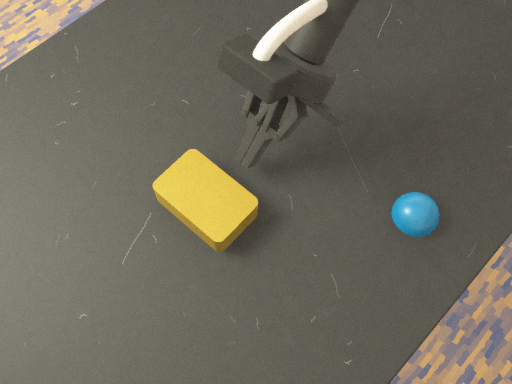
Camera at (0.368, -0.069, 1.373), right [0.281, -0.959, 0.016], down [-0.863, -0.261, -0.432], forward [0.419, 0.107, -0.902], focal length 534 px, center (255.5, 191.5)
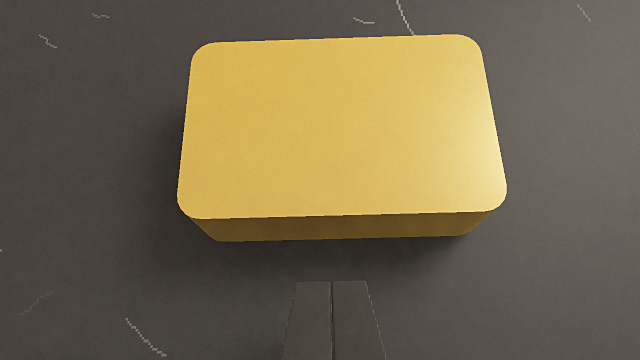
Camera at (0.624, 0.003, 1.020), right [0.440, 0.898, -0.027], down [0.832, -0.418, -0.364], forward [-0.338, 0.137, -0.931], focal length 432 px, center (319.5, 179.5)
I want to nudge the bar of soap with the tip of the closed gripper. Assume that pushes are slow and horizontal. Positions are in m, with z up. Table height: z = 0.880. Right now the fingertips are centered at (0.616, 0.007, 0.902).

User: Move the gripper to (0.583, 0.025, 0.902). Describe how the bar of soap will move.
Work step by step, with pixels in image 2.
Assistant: The push goes from (331, 309) to (338, 177).
In image 2, it goes mostly up.
The center of mass is at (337, 139). Projected to the push's height, it's at (337, 127).
The push's line passes through the center of mass.
Pushing up, through the center of mass, slides it with almost no turn.
Answer: It slides along with almost no turn.

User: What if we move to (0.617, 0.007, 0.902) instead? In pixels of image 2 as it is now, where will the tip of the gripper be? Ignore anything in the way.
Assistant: (334, 315)

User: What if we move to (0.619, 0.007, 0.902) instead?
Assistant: (336, 319)

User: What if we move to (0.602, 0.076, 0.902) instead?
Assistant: (520, 158)

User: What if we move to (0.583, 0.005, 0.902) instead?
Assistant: (275, 207)
